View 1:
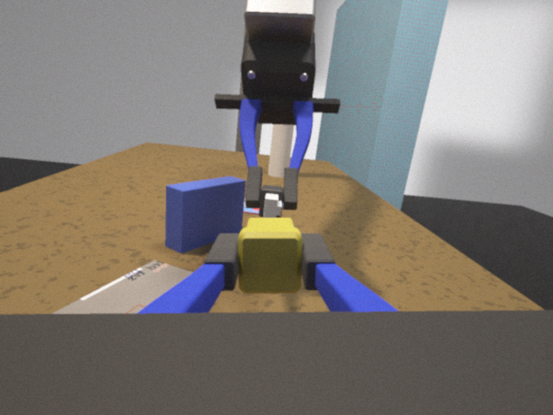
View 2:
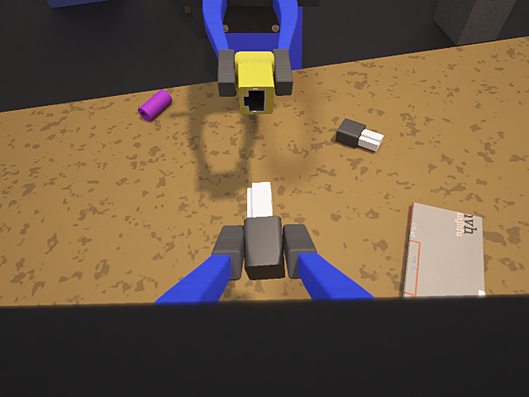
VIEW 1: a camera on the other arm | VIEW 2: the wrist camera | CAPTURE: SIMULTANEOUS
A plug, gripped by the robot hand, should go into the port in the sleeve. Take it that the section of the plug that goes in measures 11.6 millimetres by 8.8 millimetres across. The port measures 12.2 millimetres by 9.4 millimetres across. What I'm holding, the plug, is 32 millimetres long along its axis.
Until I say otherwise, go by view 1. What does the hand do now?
Turn the plug 6° clockwise, as seen from its tail end. Then guide it straight in.
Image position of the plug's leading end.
[270, 209]
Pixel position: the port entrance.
[270, 239]
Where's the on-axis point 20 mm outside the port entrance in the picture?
[270, 225]
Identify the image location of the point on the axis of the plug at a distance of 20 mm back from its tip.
[271, 202]
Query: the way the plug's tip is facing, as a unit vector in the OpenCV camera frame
[0.02, 0.20, -0.98]
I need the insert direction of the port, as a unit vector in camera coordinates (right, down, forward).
[0.04, 0.21, -0.98]
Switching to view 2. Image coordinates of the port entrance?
[256, 101]
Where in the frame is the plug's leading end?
[262, 190]
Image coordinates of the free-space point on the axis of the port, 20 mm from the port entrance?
[258, 133]
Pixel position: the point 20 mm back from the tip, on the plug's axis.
[264, 238]
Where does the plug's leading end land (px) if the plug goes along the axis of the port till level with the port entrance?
[256, 100]
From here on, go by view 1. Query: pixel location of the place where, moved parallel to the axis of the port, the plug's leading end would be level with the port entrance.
[270, 239]
